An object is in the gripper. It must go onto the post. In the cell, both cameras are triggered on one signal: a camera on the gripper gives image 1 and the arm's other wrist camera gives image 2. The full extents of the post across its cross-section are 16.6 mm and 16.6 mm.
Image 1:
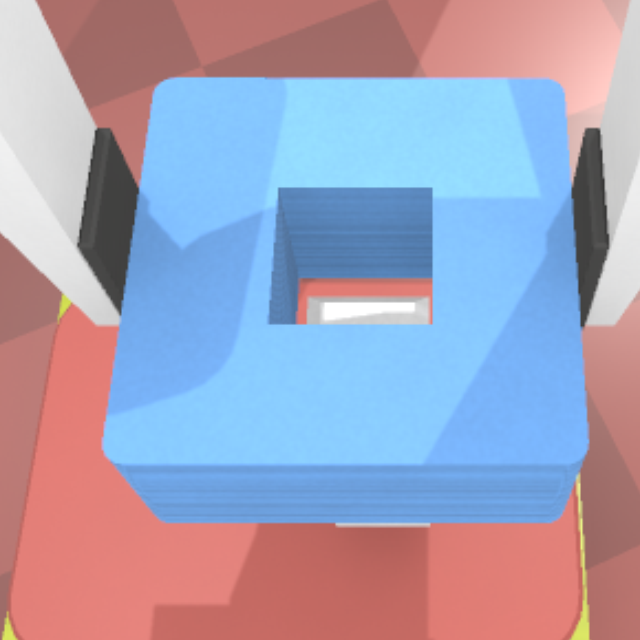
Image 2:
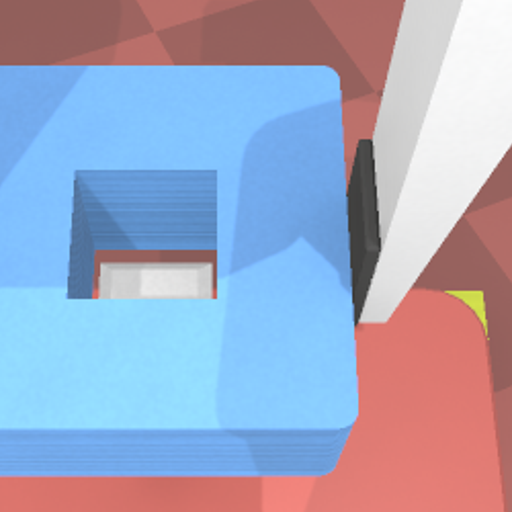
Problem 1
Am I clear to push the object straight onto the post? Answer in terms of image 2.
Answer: Yes. It's lined up and straight, so push it straight on.
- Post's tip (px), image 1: (366, 344)
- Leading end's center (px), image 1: (364, 337)
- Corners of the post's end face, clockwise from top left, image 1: (320, 302), (414, 302), (413, 388), (316, 388)
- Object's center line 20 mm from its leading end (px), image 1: (353, 258)
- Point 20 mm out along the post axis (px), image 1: (356, 267)
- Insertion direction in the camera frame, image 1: [0.00, 0.43, 0.90]
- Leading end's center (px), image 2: (154, 305)
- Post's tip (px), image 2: (153, 308)
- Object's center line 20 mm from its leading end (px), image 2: (144, 237)
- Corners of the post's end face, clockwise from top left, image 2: (112, 269), (198, 269), (197, 349), (108, 349)
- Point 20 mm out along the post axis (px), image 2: (144, 242)
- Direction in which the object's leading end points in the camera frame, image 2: [0.00, 0.37, 0.93]
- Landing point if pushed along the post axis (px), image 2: (155, 309)
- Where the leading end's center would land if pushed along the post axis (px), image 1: (364, 343)
